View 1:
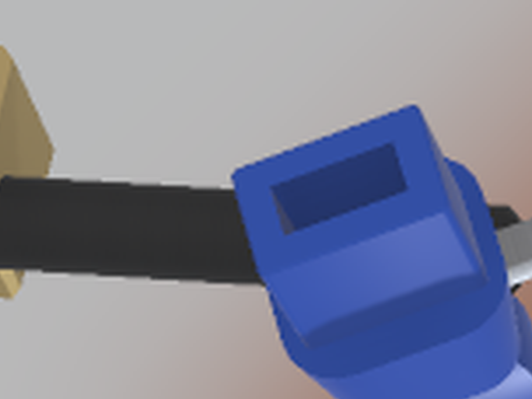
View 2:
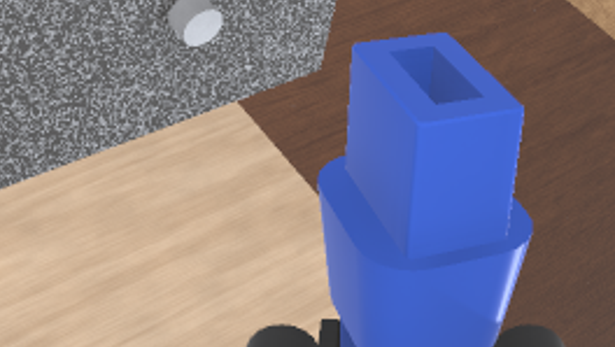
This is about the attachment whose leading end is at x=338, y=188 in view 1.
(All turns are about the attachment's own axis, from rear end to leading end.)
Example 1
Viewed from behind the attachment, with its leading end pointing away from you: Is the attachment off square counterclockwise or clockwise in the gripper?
Clockwise
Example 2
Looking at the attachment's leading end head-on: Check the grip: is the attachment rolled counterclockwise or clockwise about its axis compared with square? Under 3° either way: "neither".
Counterclockwise
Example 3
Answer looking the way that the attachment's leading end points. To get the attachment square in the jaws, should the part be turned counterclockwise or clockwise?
Counterclockwise
